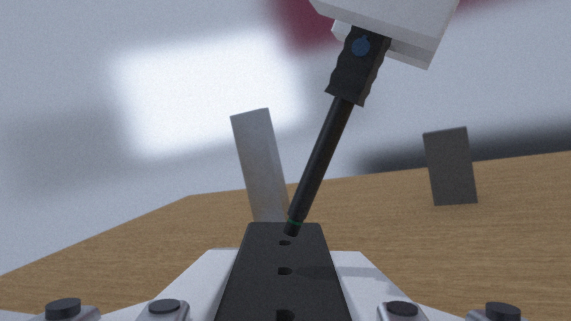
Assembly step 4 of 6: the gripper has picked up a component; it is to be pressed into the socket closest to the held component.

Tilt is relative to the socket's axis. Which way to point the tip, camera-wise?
Toward the camera.
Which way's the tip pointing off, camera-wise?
Away from the camera.
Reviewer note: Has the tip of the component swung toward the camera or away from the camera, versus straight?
The tip has swung 6° away from the camera.
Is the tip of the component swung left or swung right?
It's swung left.
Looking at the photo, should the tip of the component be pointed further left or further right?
It should be pointed further right.
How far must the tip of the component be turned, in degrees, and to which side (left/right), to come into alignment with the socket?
21 degrees, right
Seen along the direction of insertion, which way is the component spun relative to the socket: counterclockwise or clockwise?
It's spun clockwise.
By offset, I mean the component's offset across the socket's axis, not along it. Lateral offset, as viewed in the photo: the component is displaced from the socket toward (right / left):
Right
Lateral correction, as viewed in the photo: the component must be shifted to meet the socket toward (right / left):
Left
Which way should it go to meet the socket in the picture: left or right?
Left
